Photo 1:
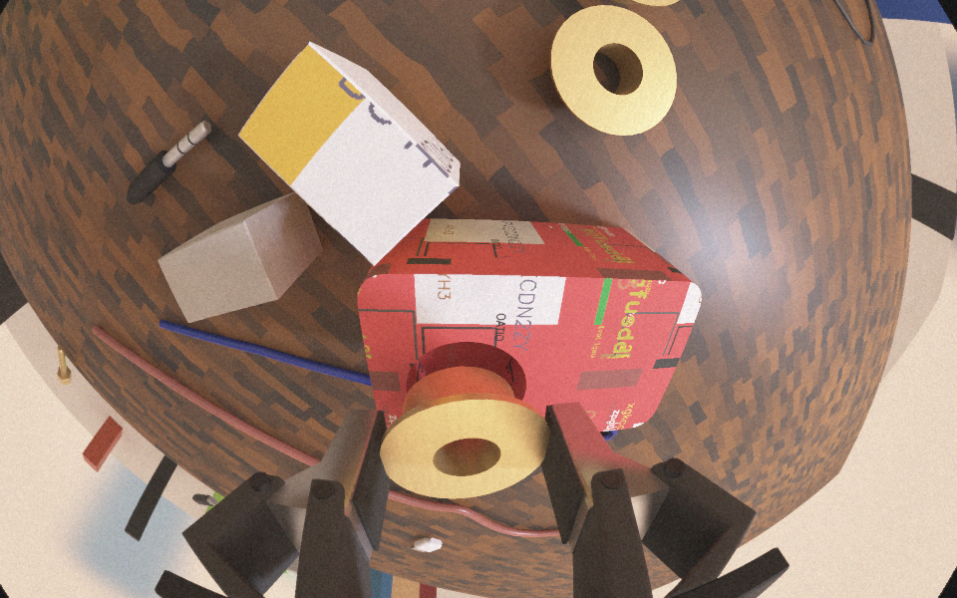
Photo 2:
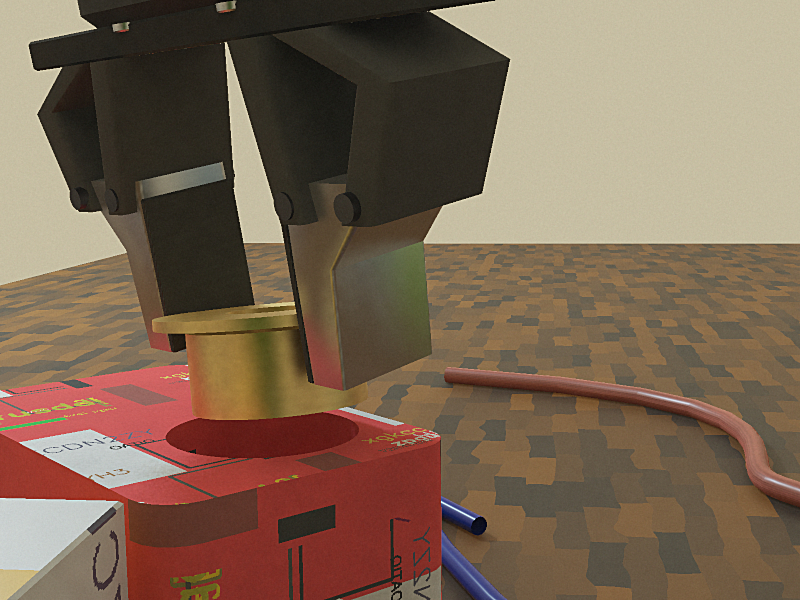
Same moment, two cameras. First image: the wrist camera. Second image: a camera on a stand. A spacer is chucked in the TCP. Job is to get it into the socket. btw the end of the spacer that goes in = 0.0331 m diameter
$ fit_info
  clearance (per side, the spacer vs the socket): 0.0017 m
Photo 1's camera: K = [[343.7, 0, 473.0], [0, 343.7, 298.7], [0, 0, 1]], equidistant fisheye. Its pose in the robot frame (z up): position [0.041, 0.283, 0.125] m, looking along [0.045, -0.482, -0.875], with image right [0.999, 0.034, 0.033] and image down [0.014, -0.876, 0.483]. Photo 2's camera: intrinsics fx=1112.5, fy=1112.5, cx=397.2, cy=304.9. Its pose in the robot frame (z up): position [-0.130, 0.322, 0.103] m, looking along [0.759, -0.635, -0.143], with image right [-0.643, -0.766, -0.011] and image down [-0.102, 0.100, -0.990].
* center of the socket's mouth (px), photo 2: (263, 431)
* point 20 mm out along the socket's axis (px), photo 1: (467, 442)
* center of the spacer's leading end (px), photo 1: (459, 408)
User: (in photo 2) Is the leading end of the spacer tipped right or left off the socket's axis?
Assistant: right
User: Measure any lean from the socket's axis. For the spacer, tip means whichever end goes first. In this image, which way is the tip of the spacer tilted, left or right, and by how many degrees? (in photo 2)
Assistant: Right, 3.4 degrees
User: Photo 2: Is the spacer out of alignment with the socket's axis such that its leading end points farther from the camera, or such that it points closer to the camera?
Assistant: closer
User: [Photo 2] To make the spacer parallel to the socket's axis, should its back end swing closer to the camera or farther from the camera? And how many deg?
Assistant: closer, 5.3 degrees
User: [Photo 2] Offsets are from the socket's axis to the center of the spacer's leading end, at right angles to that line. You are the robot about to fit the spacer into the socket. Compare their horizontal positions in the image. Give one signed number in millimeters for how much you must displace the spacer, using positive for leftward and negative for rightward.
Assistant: +3.5 mm
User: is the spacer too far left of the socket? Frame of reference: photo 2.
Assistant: no
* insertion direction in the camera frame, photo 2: [0.01, 0.99, 0.14]
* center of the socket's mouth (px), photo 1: (466, 390)
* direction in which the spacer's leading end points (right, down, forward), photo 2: [0.08, 0.99, 0.06]
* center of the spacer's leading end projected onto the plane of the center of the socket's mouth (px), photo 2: (281, 431)
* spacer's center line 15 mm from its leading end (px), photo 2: (274, 325)
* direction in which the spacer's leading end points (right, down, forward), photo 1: [-0.14, -0.48, 0.86]
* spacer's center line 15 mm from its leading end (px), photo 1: (465, 449)
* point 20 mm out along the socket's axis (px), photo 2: (260, 327)
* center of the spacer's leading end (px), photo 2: (281, 404)
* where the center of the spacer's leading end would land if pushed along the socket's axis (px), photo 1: (459, 396)
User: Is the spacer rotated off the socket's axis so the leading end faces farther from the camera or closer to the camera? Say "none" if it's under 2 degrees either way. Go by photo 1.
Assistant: none
